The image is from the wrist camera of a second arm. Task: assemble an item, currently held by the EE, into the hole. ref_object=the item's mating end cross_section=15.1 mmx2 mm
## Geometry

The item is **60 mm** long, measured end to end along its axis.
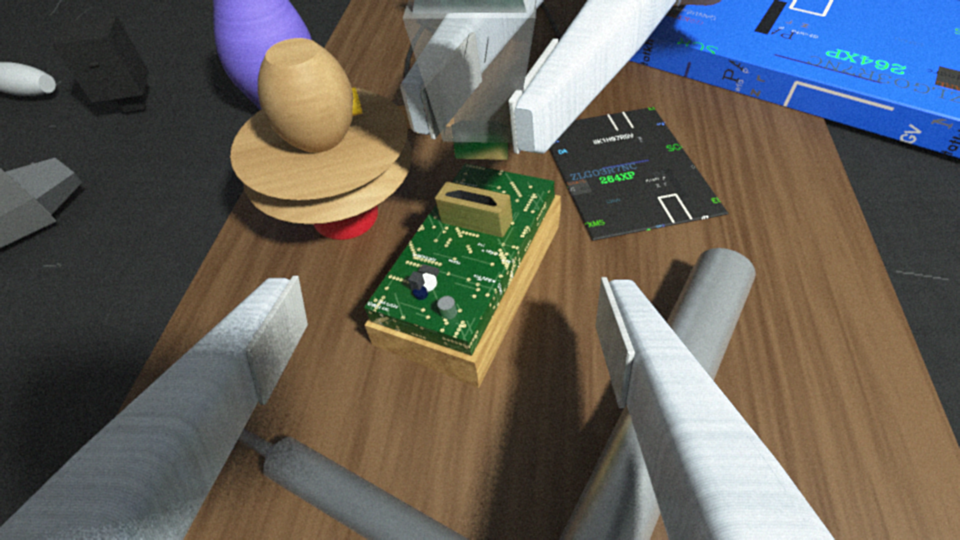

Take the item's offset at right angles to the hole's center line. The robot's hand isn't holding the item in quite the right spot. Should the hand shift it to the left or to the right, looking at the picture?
It should shift it to the left.
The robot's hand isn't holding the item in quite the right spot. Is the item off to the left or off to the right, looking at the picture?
It's off to the right.
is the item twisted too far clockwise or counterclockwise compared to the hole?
counterclockwise
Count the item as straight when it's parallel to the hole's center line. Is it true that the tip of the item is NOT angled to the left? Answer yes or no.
no
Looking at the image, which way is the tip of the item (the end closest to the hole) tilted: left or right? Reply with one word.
left
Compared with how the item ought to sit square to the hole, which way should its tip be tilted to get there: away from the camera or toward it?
Toward it
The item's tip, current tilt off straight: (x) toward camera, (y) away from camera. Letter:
y
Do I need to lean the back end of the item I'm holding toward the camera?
No.
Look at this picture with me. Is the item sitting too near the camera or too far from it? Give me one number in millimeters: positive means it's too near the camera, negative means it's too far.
-4.2 mm
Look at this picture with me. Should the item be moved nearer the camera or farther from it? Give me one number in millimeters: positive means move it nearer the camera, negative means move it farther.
+4.2 mm
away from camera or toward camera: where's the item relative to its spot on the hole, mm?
away from camera, 4.2 mm
